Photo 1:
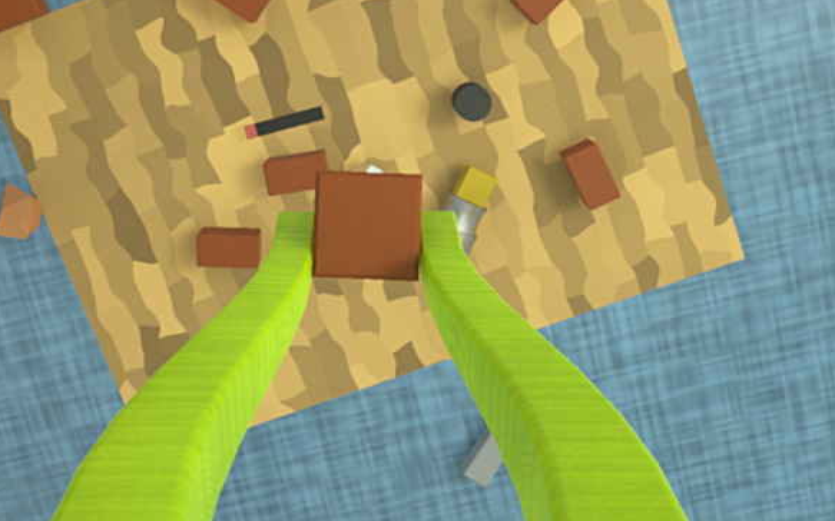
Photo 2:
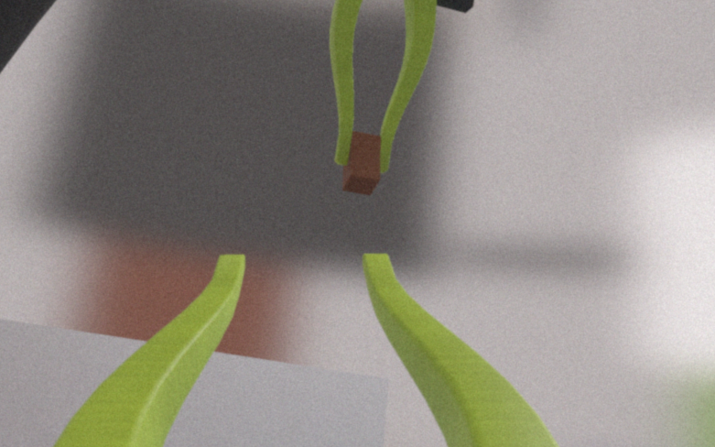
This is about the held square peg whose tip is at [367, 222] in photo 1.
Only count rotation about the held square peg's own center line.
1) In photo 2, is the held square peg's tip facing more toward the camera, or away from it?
toward
